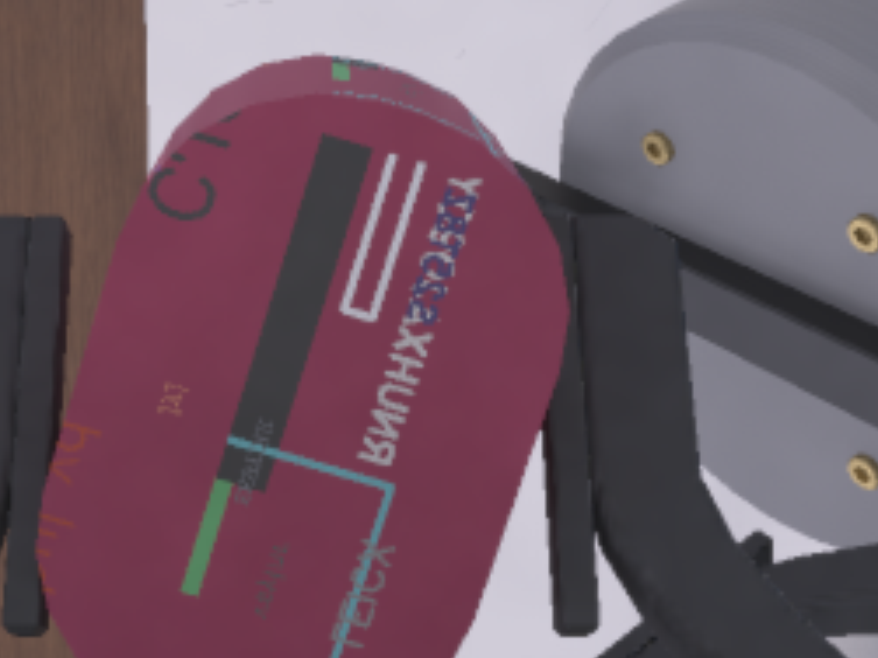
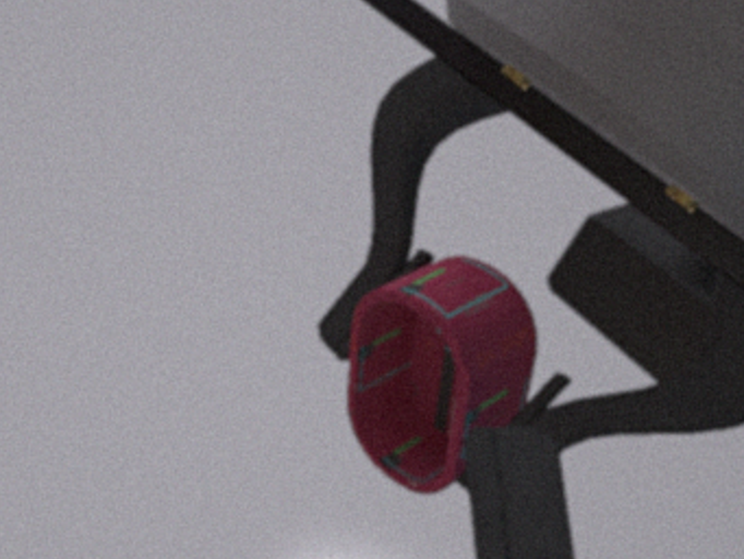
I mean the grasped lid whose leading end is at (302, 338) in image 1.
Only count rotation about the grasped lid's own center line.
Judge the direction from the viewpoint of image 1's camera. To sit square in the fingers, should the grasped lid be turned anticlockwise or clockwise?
Anticlockwise
